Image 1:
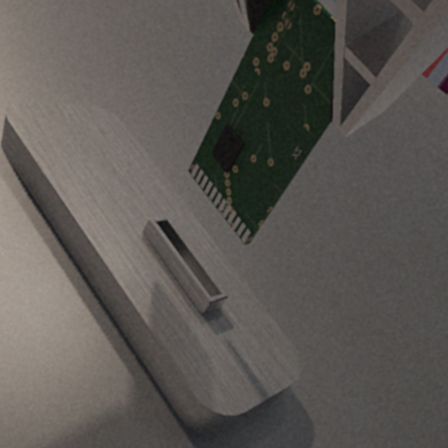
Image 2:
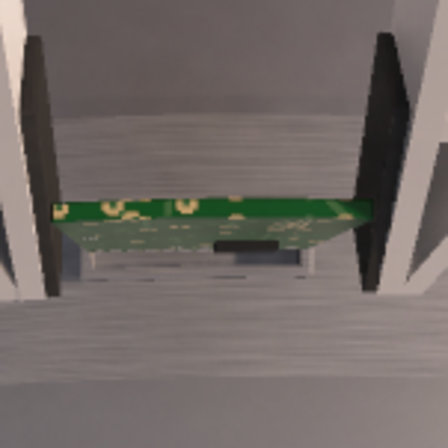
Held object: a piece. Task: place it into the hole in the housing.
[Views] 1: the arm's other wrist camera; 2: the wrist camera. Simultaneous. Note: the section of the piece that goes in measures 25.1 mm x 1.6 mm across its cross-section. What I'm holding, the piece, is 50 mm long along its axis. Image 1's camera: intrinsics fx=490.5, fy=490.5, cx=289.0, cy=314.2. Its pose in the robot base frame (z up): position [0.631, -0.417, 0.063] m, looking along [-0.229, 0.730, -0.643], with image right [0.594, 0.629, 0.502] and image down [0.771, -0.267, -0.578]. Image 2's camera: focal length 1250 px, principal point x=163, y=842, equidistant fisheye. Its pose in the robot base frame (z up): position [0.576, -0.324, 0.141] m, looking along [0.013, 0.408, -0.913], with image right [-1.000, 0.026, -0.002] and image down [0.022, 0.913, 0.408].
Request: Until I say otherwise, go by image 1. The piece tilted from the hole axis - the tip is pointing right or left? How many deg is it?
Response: 0 degrees
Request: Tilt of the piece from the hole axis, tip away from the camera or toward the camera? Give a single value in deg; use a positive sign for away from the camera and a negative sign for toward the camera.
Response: 0
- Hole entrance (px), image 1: x=188, y=257
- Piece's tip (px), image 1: x=217, y=207
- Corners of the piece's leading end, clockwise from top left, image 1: x=187, y=171, x=192, y=171, x=249, y=244, x=244, y=245
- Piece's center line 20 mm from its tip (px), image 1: x=254, y=142
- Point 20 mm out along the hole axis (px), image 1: x=218, y=204
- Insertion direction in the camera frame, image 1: [-0.50, 0.58, 0.64]
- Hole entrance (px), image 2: x=196, y=251
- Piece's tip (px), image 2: x=197, y=243
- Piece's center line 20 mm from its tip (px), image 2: x=202, y=232
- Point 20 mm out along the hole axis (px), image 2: x=200, y=242
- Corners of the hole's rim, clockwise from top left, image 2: x=90, y=239, x=301, y=236, x=301, y=265, x=91, y=269
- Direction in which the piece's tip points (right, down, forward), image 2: [0.00, -0.41, 0.91]
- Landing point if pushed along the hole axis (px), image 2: x=194, y=251
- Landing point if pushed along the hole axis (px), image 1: x=189, y=257
